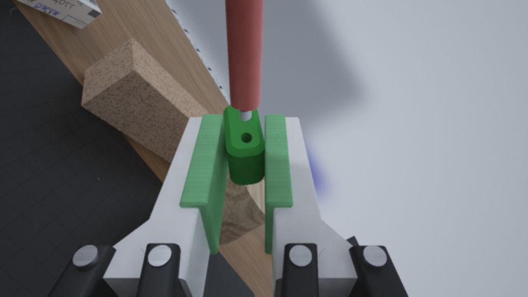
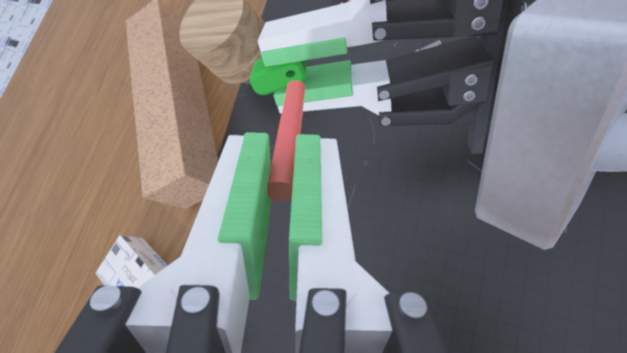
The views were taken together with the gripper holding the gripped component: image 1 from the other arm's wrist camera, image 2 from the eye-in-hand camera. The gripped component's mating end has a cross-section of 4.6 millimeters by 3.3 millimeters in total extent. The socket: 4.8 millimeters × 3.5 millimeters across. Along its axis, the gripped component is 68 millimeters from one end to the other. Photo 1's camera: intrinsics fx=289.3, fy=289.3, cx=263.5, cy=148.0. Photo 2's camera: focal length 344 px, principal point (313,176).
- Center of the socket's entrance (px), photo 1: (246,137)
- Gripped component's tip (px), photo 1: (245,116)
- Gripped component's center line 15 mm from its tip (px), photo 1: (245,67)
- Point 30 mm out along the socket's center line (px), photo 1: (242,47)
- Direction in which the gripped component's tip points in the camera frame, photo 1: [-0.04, 0.72, 0.70]
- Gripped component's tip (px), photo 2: (296,84)
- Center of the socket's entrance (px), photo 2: (290,73)
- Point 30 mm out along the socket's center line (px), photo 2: (286,108)
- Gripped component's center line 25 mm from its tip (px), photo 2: (292,113)
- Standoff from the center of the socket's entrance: 11.6 mm
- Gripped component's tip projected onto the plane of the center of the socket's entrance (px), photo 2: (297,71)
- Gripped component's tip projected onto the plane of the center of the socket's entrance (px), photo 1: (246,145)
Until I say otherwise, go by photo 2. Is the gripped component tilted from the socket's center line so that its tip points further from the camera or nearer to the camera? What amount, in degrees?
1° further
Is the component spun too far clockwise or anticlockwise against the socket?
clockwise
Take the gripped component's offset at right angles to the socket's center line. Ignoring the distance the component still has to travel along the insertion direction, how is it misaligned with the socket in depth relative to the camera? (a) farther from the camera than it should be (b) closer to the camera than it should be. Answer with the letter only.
b
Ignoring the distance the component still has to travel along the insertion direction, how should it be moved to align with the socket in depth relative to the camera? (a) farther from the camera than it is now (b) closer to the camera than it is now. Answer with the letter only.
a
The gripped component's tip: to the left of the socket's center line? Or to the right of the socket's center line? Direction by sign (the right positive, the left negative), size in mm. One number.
3.3
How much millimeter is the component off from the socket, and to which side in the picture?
3.3 mm to the right
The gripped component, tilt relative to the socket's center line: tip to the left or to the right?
Right
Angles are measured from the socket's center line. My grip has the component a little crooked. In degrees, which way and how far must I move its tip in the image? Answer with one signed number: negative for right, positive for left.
2°
